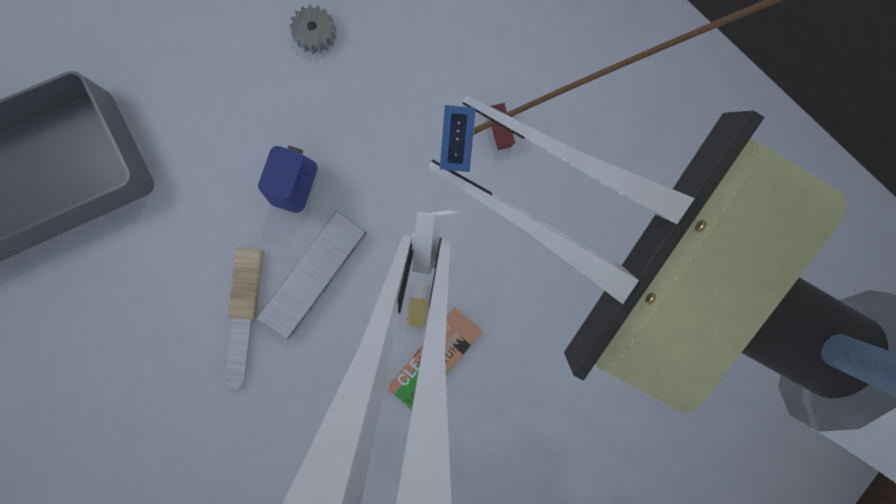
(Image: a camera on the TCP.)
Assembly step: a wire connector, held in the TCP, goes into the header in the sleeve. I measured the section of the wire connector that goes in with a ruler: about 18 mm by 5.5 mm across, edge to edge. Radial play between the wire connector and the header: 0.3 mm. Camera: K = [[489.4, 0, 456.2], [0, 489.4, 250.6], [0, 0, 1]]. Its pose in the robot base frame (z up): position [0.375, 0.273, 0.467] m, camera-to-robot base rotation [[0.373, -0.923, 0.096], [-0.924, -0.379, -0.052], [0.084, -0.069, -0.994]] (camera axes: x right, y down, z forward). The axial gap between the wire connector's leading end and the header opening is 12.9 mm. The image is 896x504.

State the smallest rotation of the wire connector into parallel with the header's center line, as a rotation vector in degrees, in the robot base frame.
[16, 1, 6]
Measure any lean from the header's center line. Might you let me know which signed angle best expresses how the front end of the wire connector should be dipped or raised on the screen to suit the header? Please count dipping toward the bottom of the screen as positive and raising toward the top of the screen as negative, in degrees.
-6°
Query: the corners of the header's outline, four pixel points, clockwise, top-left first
(451, 113), (467, 114), (462, 164), (447, 162)
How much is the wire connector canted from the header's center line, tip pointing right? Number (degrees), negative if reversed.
16
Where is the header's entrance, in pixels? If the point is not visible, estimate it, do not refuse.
(457, 139)
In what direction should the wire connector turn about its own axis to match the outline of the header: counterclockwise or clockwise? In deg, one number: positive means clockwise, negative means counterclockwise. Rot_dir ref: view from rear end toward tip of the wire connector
0
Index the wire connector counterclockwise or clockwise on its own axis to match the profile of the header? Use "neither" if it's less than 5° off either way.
neither
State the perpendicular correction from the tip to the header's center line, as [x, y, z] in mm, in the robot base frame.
[31.1, 11.7, 10.8]
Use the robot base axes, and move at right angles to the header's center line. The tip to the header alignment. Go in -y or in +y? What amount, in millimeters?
+y, 11.7 mm
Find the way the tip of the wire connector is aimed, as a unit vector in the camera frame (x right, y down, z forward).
[0.31, -0.13, 0.94]
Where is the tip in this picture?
(451, 234)
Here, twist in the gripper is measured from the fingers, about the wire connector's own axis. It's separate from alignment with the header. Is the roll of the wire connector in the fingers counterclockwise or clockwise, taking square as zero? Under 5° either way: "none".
none
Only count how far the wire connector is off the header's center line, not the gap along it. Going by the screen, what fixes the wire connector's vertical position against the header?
Bring it higher
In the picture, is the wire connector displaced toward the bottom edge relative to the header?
Yes
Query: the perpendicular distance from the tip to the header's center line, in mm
34.9 mm
